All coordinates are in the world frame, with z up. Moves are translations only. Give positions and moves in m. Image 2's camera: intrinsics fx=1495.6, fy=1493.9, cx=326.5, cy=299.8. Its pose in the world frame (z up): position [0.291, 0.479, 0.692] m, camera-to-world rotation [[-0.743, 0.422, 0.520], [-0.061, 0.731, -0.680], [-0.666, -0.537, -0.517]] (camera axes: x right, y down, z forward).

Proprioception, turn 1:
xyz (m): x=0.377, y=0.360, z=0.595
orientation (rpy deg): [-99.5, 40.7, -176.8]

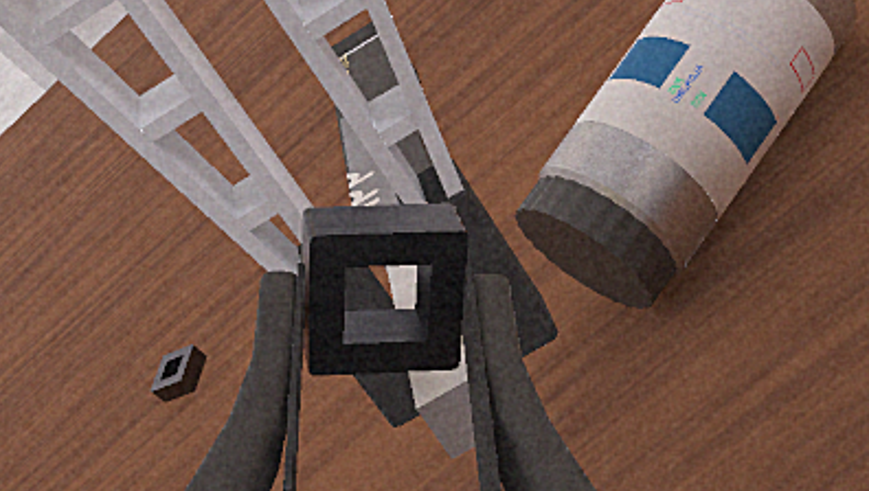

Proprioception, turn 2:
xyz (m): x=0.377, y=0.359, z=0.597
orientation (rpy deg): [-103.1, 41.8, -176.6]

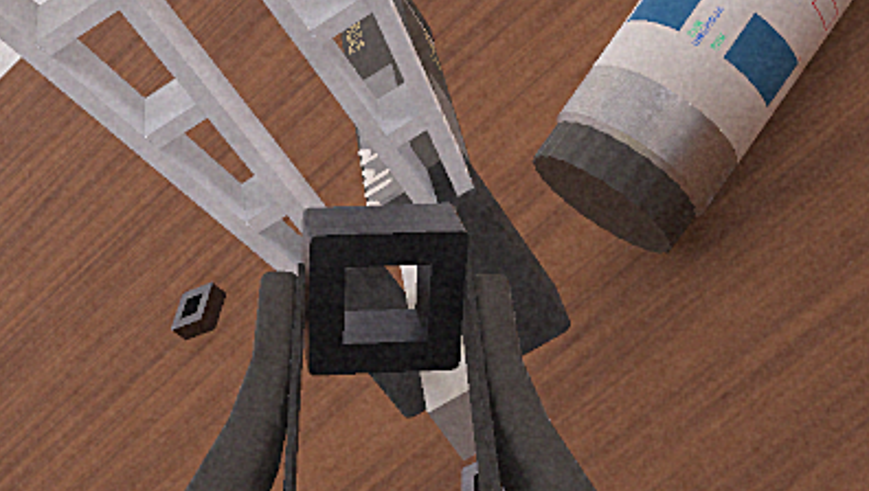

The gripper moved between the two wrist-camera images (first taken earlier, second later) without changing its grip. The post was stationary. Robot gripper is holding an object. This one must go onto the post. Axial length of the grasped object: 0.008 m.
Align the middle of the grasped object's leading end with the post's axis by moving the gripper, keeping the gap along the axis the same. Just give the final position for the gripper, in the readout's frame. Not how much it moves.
x=0.381, y=0.364, z=0.571

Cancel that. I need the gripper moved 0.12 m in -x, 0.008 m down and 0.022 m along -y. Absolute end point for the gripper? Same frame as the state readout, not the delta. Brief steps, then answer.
Now at x=0.377, y=0.359, z=0.597
Move by x=-0.120, y=-0.022, z=-0.008
x: 0.377 - 0.120 = 0.257
y: 0.359 - 0.022 = 0.337
z: 0.597 - 0.008 = 0.589
Final answer: x=0.257, y=0.337, z=0.589

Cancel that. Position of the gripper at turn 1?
x=0.377, y=0.360, z=0.595
